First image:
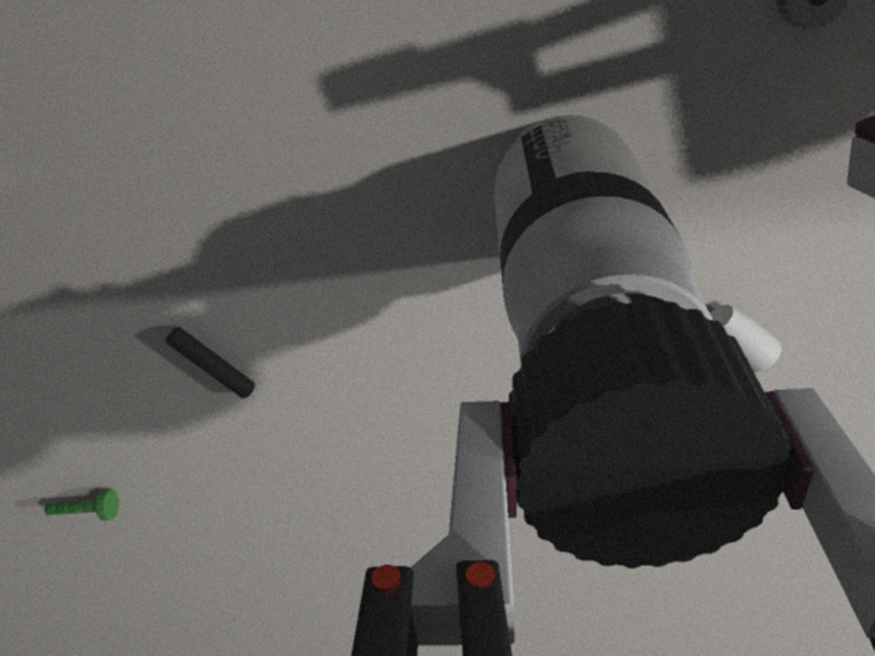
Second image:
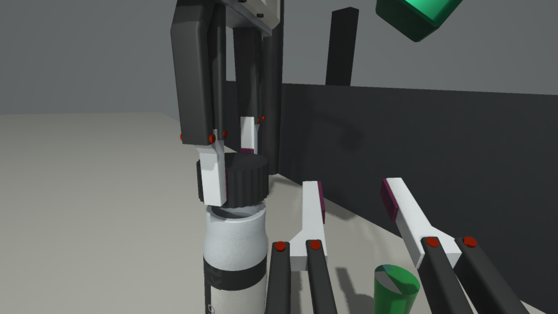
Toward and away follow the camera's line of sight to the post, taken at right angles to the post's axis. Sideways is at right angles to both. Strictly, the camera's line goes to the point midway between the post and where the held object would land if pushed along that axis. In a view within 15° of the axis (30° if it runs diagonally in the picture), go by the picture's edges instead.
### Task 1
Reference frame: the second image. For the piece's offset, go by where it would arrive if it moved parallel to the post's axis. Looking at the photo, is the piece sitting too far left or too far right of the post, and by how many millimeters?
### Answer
Too far left, 1.5 mm

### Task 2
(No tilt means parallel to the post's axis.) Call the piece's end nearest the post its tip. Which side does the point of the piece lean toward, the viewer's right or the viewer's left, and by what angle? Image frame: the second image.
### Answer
The viewer's right, 2°

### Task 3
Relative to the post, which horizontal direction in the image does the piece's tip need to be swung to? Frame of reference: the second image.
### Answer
Left

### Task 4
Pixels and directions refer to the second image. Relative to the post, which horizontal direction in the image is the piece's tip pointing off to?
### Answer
Right

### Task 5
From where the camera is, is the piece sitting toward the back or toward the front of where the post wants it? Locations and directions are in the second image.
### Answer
back
